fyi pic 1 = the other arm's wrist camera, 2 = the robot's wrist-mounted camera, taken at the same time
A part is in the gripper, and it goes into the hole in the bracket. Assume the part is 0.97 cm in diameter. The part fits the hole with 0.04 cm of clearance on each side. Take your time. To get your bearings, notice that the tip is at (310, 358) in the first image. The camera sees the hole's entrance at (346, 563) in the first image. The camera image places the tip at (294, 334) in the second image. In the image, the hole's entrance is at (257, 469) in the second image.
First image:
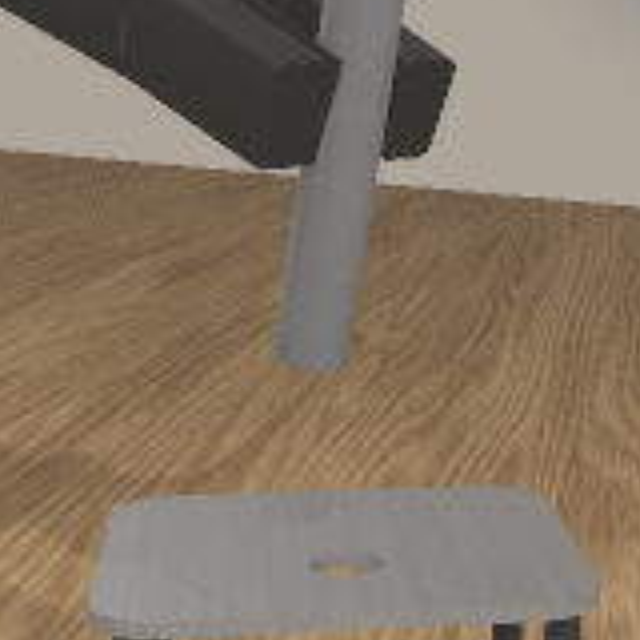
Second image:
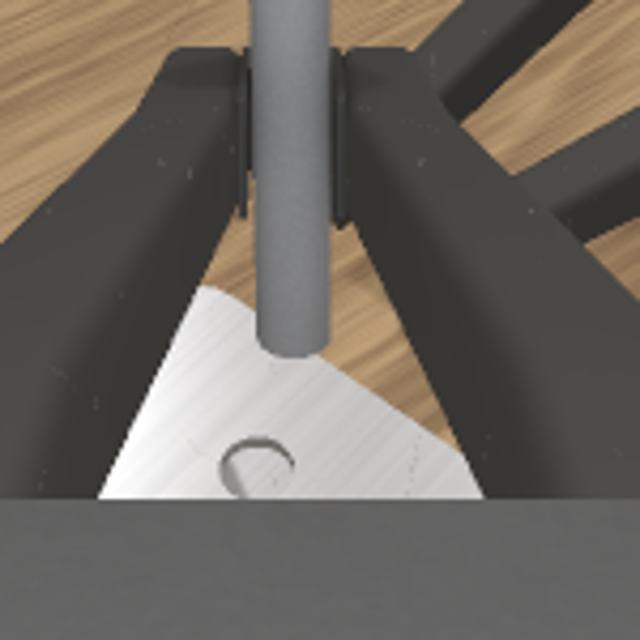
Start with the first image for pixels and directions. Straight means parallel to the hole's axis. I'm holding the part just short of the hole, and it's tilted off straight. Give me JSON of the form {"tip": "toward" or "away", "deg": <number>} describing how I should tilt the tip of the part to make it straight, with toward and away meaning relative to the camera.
{"tip": "toward", "deg": 9.2}
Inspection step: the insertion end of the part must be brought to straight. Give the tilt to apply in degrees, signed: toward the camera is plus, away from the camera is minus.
9.2°
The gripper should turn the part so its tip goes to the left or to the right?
So the tip goes to the right.
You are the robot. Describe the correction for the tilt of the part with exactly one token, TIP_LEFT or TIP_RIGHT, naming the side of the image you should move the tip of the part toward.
TIP_RIGHT
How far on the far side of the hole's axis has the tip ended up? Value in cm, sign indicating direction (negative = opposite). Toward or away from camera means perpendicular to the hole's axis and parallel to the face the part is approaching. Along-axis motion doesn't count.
-0.3
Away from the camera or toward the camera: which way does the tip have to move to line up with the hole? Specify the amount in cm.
0.3 cm away
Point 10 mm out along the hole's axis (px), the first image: (345, 493)
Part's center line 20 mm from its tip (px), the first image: (332, 210)
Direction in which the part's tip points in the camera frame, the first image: [-0.19, 0.90, 0.38]
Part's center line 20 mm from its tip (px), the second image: (292, 201)
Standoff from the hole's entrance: 2.9 cm
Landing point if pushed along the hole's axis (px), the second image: (293, 473)
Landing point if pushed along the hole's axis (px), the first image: (315, 571)
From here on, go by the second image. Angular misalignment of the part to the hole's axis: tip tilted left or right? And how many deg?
0.5° right
